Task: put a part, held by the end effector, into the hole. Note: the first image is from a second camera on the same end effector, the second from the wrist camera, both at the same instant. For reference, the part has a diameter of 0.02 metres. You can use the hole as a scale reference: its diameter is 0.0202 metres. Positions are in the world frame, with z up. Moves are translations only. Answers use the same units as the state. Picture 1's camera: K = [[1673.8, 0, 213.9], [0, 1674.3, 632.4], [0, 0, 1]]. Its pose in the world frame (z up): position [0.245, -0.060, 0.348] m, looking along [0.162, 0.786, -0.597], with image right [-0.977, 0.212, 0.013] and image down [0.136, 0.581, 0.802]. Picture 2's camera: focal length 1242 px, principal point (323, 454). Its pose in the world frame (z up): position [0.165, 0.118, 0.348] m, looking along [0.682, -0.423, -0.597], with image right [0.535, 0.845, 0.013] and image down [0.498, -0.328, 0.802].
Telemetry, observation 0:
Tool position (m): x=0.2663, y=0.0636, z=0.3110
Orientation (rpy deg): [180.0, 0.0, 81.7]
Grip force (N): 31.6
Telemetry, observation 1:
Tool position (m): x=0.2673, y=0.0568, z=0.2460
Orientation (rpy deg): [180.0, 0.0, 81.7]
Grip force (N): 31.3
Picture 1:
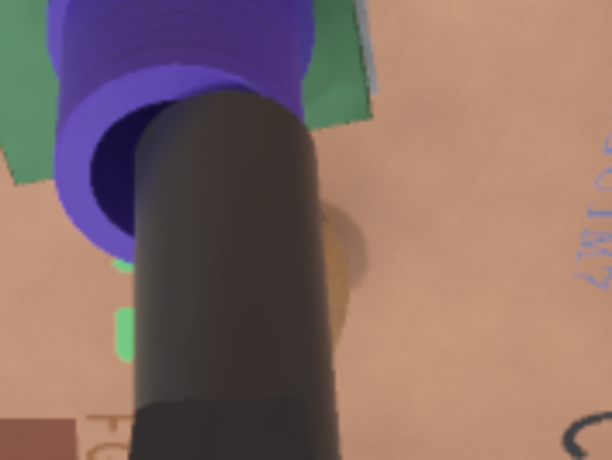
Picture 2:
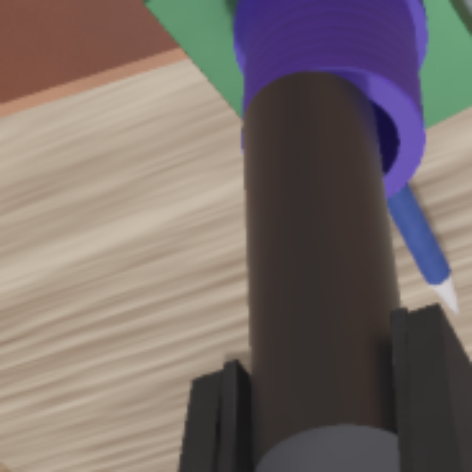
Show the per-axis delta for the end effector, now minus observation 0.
x=0.0010, y=-0.0068, z=-0.0650
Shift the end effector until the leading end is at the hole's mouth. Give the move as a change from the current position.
x=0.0053, y=0.0010, z=-0.0007
